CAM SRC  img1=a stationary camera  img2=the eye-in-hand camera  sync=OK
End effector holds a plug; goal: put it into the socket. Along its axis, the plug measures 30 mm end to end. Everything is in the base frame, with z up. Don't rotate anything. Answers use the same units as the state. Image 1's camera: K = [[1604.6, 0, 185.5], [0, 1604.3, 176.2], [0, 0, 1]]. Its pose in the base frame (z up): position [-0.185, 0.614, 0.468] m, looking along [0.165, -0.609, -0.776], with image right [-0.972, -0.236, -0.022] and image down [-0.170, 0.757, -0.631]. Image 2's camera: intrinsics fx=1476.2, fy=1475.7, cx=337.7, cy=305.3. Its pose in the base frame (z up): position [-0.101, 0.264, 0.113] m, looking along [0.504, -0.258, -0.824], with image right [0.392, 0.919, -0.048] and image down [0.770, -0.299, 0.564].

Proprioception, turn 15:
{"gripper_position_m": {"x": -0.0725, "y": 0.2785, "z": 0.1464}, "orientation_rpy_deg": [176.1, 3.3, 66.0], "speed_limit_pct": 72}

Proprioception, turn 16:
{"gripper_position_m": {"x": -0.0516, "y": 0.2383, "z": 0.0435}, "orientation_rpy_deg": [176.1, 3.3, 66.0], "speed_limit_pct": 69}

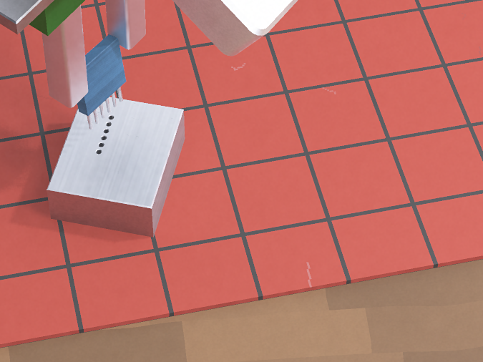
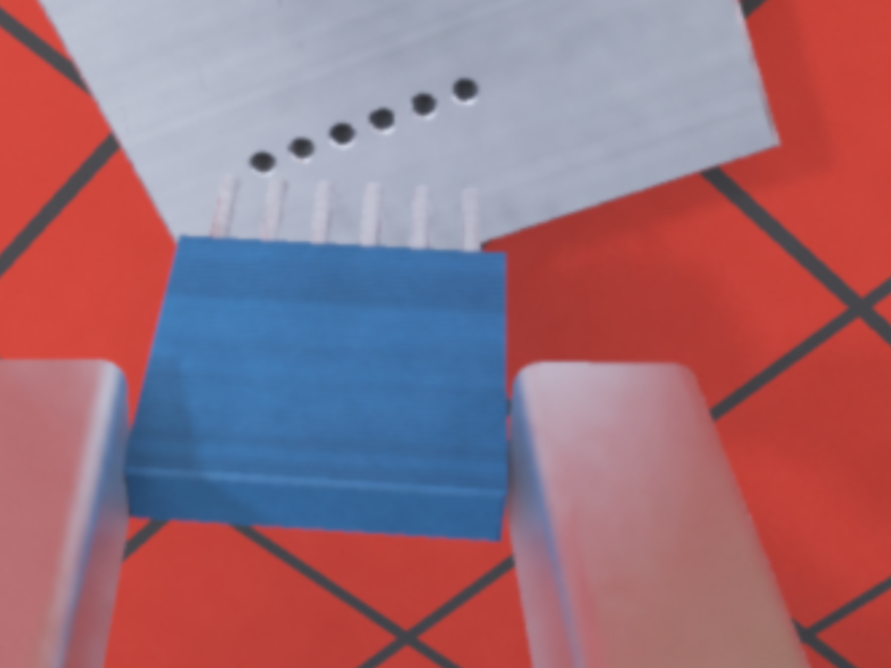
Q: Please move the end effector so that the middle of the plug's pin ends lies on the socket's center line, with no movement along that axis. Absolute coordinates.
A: {"x": -0.0503, "y": 0.2382, "z": 0.0435}
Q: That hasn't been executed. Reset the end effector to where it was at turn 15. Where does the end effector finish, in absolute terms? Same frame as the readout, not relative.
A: {"x": -0.0725, "y": 0.2785, "z": 0.1464}
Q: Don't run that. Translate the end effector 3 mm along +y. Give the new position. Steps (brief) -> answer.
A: Now at {"x": -0.0516, "y": 0.2383, "z": 0.0435}
Move by {"x": 0.0000, "y": 0.0030, "z": 0.0000}
x: -0.0516 + 0.0000 = -0.0516
y: 0.2383 + 0.0030 = 0.2413
z: 0.0435 + 0.0000 = 0.0435
So: {"x": -0.0516, "y": 0.2413, "z": 0.0435}
